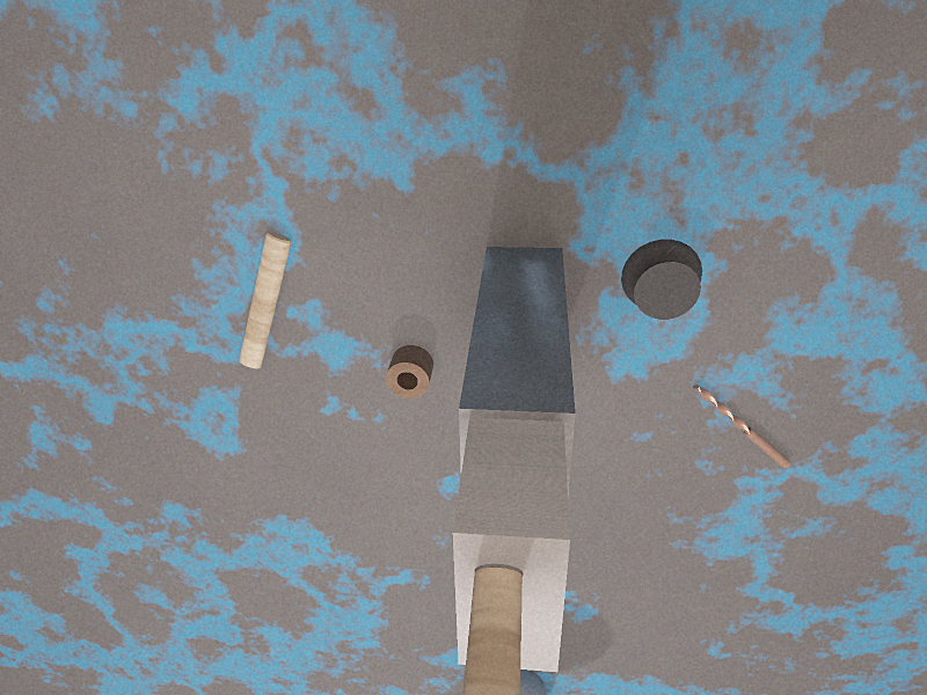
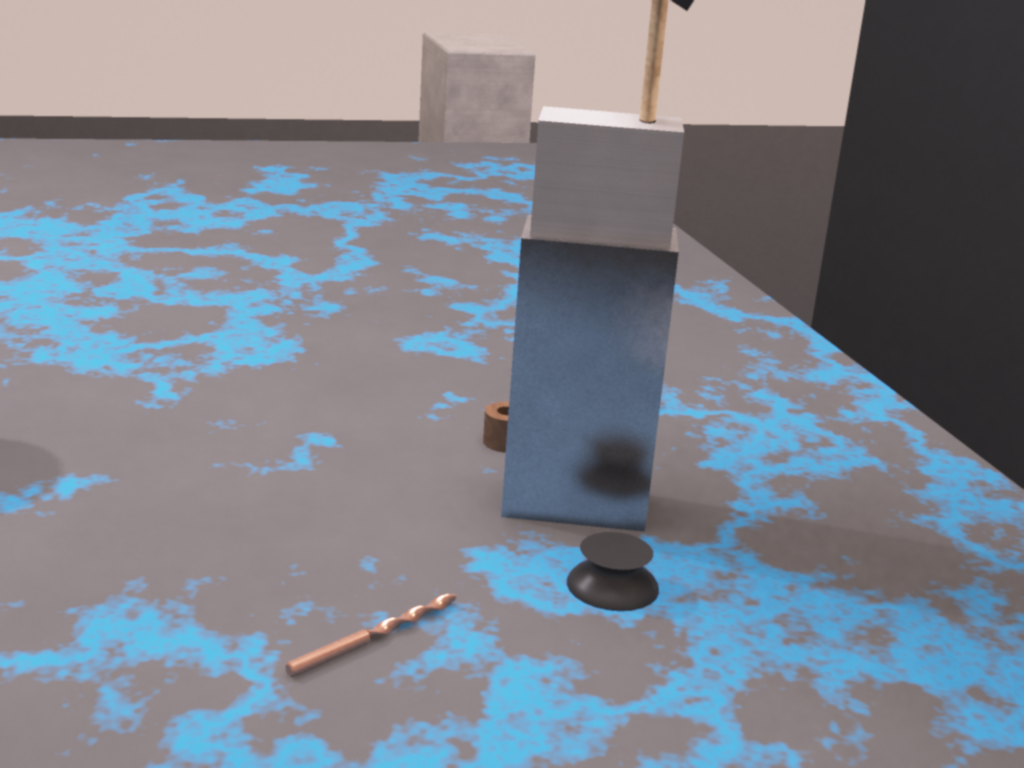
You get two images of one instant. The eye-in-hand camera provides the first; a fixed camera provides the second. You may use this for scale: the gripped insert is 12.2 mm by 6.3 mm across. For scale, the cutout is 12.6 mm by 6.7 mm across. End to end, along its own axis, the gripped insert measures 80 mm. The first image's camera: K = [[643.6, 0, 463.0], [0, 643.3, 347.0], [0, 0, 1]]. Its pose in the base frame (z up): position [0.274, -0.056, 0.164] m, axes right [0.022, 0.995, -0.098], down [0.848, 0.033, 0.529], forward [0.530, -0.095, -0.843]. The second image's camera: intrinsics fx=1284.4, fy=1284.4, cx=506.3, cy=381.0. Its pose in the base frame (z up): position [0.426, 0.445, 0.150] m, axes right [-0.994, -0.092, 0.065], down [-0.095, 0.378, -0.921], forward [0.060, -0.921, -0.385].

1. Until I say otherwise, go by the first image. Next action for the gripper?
It's lined up and straight, so guide it straight in.
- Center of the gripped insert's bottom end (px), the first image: (498, 573)
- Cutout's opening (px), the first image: (498, 572)
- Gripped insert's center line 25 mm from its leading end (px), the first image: (493, 665)
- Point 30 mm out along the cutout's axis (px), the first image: (491, 686)
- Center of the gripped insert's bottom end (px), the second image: (647, 120)
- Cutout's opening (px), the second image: (647, 120)
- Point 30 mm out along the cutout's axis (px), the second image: (655, 41)
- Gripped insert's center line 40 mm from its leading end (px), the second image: (658, 14)
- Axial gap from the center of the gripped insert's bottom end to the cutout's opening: 0.2 mm
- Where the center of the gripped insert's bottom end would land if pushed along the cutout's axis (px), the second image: (647, 120)
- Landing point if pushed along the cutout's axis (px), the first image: (498, 572)
